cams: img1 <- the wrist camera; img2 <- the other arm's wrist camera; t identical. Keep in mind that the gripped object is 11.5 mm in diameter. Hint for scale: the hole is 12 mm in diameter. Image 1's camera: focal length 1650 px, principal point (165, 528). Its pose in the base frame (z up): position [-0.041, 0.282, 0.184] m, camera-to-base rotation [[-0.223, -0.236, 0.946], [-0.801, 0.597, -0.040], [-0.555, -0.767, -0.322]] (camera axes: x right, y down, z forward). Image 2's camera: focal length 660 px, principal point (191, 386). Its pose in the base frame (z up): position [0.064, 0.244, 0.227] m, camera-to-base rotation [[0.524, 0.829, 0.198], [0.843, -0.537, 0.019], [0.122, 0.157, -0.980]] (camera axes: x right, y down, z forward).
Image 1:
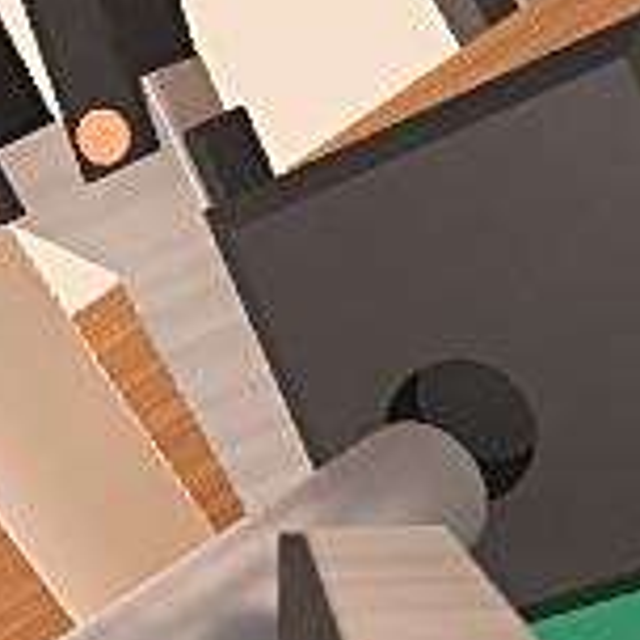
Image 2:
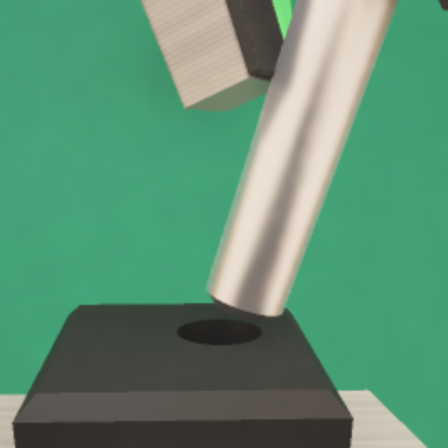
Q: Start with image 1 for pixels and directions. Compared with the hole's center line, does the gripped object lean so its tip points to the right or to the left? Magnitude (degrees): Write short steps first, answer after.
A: Tip at (428, 486)
20 mm back along its center line: (295, 583)
If it were straight, that would be at (372, 572)
The difference has a component of 79.6 px to the left
At about 14.39 px/mm, that's 79.6 / 14.39 = 5.5 mm
Its rear end leans asin(5.5 / 20) = 16° that way, so its tip points to the right
Answer: 16° right
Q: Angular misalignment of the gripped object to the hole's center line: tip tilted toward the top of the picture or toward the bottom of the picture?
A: up
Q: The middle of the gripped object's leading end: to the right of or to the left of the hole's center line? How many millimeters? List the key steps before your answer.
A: Tip at (428, 486), hole at (459, 433)
Gap along the axis ≈ 2.5 mm
Pushed straight in, it lands at (434, 477)
Its miss has a component of 22.8 px to the left
Scale that way ≈ 12.68 px/mm
Offset = 22.8 / 12.68 = 1.8 mm
Answer: 1.8 mm left
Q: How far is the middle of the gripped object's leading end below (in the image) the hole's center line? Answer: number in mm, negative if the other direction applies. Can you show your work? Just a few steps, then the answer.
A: Tip at (428, 486), hole at (459, 433)
Gap along the axis ≈ 2.5 mm
Pushed straight in, it lands at (434, 477)
Its miss has a component of 45.6 px toward the bottom of the picture
Scale that way ≈ 12.23 px/mm
Offset = 45.6 / 12.23 = 3.7 mm
Answer: +3.7
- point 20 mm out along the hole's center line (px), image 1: (409, 511)
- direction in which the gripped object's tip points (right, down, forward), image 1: [0.58, -0.35, 0.74]
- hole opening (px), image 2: (219, 331)
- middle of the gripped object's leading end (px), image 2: (241, 309)
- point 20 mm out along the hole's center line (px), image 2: (221, 183)
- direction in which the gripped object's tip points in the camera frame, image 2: [-0.29, 0.87, 0.40]
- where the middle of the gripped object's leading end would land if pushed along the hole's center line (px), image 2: (240, 325)
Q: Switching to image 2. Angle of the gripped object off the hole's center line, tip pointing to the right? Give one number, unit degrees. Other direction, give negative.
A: -17
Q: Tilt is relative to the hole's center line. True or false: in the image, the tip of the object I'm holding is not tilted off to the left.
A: False
